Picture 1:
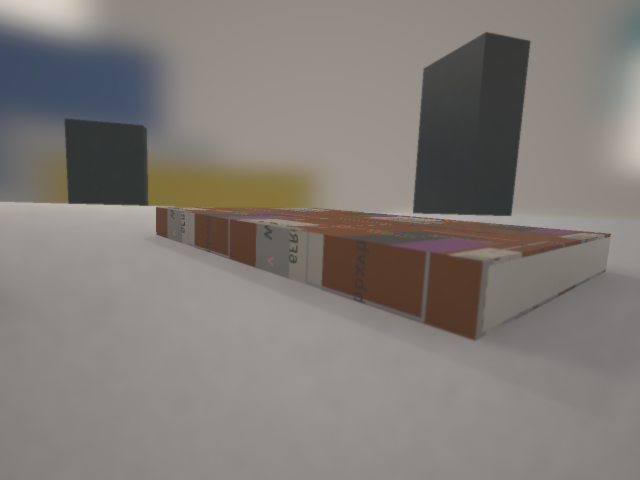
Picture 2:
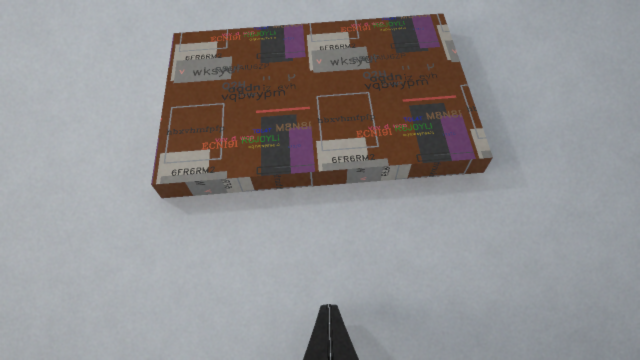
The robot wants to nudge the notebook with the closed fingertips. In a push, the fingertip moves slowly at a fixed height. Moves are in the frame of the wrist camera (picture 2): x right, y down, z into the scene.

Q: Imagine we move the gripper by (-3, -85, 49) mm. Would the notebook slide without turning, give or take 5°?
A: Yes

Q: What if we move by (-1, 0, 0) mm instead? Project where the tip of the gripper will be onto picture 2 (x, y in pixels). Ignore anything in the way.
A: (325, 308)

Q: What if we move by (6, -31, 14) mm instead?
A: (343, 223)

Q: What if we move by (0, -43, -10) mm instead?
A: (329, 197)
